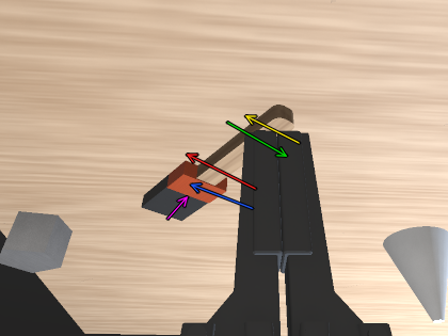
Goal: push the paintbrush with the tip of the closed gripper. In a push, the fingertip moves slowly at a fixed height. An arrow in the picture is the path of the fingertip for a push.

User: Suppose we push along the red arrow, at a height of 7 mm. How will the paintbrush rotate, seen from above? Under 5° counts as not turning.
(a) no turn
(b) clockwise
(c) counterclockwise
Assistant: c
